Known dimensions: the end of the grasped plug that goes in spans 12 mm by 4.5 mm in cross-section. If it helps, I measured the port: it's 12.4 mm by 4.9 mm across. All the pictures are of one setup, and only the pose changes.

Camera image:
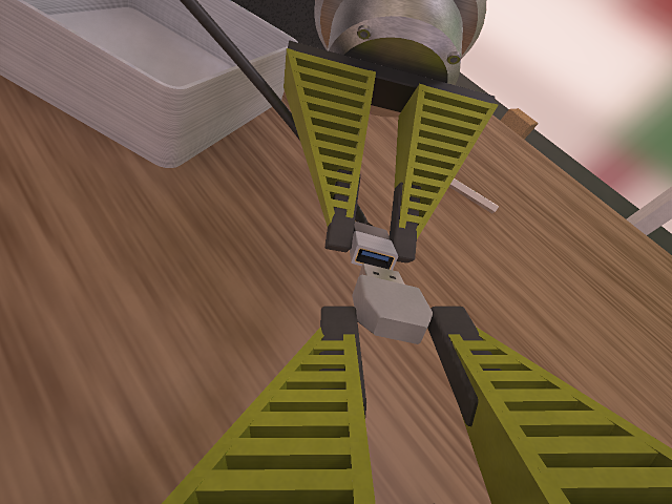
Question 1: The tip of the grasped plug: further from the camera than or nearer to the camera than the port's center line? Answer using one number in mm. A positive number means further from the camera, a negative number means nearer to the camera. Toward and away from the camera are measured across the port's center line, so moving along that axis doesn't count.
0.0
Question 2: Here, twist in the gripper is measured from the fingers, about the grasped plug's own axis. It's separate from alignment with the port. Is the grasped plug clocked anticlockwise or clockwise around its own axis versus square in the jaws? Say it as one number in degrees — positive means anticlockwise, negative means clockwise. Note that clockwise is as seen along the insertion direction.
-15
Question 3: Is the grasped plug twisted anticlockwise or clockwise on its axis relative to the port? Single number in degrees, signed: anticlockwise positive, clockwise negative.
1
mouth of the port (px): (374, 259)

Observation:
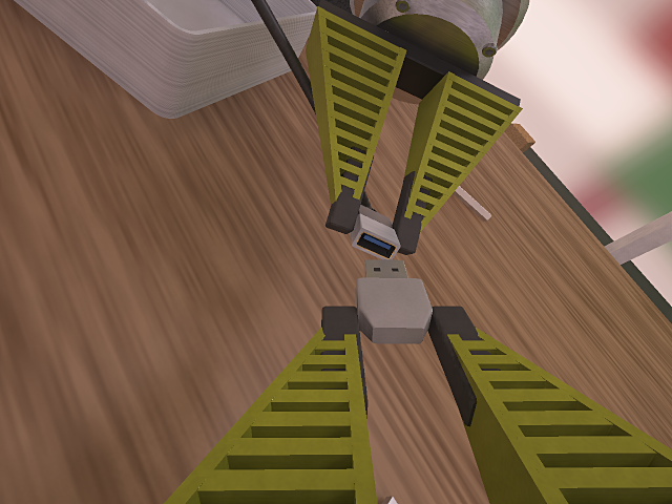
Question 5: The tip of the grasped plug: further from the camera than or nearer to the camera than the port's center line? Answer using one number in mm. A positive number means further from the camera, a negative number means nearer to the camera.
3.2
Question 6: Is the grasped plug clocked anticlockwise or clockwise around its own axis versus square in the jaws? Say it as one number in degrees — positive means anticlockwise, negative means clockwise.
0
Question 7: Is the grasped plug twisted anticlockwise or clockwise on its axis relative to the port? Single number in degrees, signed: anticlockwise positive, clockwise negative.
25
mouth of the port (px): (376, 245)
